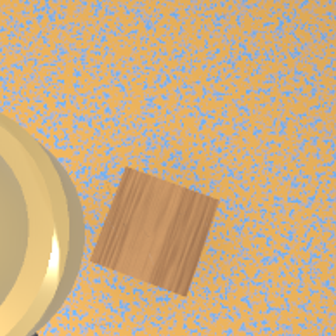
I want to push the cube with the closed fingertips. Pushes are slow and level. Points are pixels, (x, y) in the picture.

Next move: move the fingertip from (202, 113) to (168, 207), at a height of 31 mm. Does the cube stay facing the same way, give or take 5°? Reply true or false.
true
